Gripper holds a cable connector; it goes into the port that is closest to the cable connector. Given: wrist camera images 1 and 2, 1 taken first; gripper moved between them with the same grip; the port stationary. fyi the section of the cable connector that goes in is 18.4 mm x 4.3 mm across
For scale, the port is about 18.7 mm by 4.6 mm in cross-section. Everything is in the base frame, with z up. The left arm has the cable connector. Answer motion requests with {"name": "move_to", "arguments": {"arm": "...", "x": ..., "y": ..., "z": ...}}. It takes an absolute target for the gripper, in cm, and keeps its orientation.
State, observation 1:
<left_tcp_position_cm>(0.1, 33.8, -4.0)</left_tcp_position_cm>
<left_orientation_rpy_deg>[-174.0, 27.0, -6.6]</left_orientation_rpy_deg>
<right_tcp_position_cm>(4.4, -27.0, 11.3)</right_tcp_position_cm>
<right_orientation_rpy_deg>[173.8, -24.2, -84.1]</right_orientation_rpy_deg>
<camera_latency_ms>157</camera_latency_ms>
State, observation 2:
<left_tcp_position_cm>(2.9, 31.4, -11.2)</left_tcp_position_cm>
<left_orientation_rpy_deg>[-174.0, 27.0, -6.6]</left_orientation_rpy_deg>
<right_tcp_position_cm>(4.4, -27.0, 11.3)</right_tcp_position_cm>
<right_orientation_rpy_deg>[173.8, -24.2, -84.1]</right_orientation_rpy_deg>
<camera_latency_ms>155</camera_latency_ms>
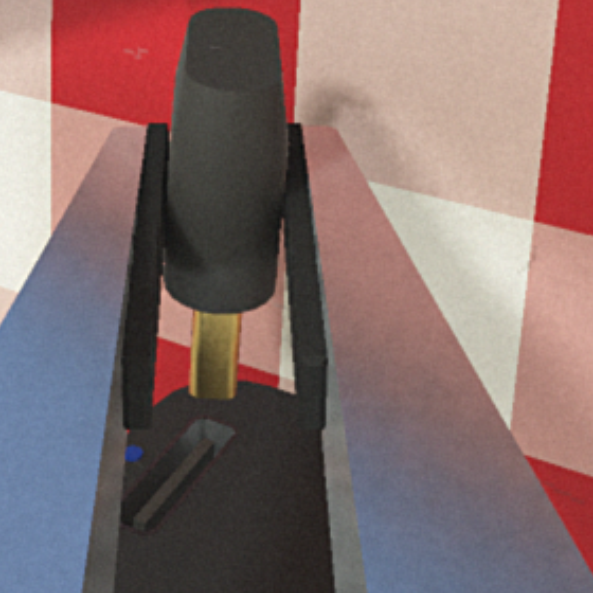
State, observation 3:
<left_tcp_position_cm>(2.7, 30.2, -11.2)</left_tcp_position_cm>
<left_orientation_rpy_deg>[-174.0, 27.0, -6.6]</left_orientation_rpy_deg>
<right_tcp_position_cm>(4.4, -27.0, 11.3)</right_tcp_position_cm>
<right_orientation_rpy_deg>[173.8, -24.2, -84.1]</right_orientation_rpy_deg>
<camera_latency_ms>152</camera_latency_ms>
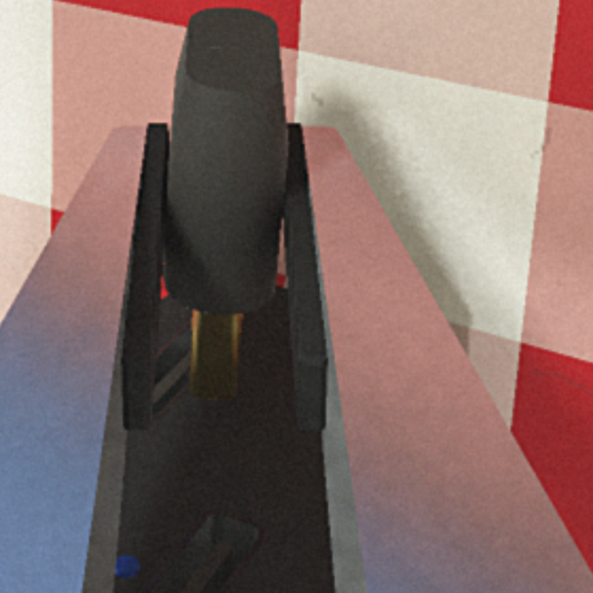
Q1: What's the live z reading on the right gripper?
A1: 11.3
